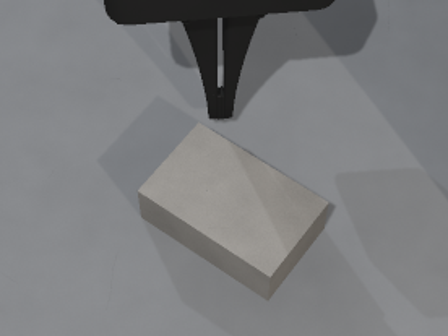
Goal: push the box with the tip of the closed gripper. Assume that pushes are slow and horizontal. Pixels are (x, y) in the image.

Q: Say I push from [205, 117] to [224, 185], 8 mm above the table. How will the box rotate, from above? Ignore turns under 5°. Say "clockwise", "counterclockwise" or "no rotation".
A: counterclockwise
